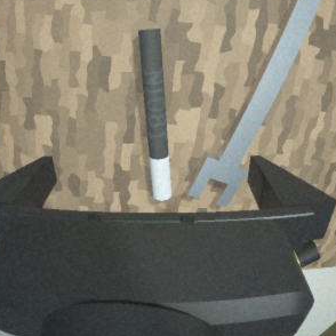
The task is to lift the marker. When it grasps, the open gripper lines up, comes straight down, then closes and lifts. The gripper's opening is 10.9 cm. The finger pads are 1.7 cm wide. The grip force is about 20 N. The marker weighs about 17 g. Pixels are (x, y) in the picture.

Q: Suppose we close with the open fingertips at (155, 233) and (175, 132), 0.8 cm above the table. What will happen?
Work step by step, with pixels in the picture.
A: Way in: a finger hits the marker at (165, 133).
Answer: A finger hits the marker on the way in.
